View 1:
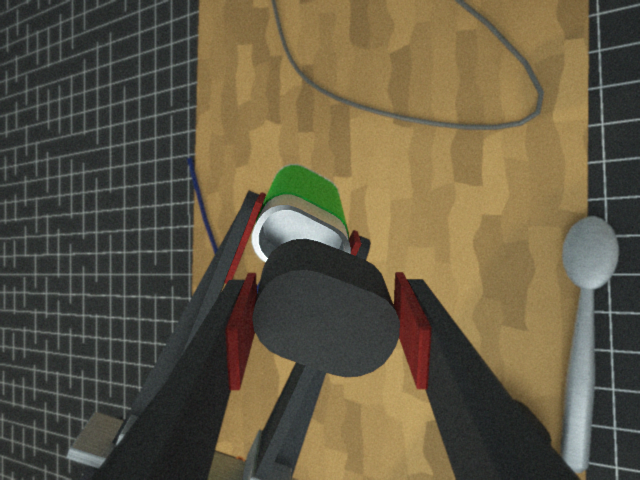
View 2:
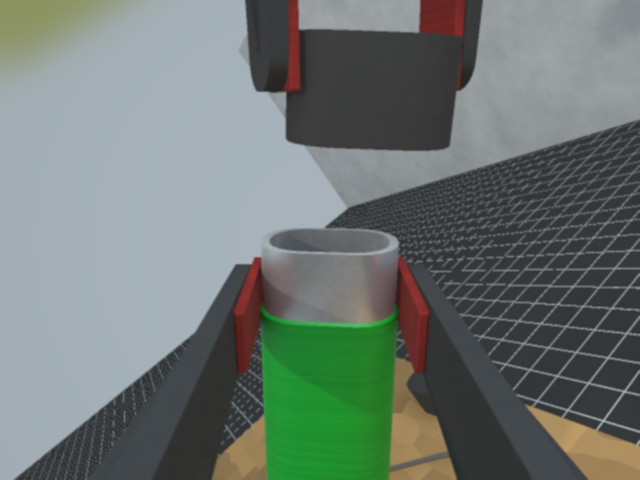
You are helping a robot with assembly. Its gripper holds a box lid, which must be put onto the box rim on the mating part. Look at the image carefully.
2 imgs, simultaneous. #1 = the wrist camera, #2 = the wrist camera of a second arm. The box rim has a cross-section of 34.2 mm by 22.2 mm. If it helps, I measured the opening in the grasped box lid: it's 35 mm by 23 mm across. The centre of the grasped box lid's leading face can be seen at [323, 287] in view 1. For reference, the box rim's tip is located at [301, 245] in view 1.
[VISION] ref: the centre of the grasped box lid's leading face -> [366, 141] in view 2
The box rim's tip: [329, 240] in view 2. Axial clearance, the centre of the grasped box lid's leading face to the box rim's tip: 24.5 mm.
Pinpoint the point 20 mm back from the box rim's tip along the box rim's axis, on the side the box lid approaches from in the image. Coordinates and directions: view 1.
[300, 266]
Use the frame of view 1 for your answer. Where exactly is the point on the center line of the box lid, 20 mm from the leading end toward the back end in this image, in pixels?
[326, 320]
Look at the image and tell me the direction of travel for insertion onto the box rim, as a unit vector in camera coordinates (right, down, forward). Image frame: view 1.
[-0.01, -0.29, 0.96]
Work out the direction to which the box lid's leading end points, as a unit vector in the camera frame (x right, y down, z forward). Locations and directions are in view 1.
[-0.03, -0.34, 0.94]
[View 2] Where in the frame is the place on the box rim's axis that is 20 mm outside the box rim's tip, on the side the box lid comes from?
[330, 160]
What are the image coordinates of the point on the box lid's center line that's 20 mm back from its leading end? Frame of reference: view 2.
[372, 49]
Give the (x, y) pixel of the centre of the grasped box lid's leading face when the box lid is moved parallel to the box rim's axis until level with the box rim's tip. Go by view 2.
[363, 242]
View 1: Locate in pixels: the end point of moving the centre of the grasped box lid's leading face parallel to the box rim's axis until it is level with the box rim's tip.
[322, 259]
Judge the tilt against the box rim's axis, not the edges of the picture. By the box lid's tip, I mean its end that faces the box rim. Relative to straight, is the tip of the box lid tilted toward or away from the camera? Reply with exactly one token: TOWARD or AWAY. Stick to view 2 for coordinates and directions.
AWAY
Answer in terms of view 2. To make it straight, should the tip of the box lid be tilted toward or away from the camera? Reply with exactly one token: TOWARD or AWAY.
TOWARD
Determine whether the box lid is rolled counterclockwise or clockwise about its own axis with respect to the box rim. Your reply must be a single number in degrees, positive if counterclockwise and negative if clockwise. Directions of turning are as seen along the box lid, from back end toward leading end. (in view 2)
+5
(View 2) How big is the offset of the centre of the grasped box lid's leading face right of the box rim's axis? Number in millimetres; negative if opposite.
+8
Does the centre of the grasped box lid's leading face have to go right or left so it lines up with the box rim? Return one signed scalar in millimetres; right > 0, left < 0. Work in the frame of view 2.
-8
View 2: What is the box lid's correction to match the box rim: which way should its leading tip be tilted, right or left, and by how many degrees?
Right, 2 degrees
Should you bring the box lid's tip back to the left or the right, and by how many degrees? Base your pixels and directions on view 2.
The right, 2°
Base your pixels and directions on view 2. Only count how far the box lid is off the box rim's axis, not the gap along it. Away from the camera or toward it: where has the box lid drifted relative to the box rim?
Toward it
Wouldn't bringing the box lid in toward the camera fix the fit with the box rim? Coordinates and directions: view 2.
No
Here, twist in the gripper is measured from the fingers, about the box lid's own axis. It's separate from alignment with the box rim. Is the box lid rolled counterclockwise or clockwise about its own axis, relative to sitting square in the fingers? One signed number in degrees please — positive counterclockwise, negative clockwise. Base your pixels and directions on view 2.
-23
